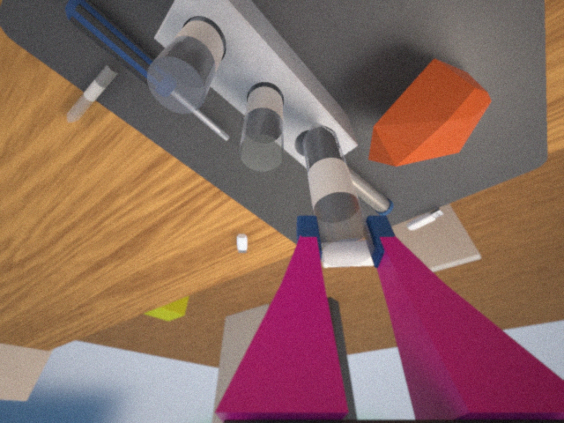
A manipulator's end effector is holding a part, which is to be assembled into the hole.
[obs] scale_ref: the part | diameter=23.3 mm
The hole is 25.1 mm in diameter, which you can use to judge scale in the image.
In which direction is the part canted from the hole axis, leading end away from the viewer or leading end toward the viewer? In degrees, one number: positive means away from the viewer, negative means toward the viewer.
0

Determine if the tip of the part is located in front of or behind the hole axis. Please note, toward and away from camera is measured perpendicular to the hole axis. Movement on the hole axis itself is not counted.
In front

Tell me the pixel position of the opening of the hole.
(310, 143)

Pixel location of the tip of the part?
(316, 126)

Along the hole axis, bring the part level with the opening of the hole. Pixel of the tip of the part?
(315, 124)

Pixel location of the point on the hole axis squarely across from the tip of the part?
(310, 145)

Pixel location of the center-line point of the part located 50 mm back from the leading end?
(327, 170)

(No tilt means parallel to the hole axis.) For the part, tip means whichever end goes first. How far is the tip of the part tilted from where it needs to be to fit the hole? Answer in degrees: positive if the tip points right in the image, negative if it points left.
-2°

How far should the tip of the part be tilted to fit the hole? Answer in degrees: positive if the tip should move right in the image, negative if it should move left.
+2°
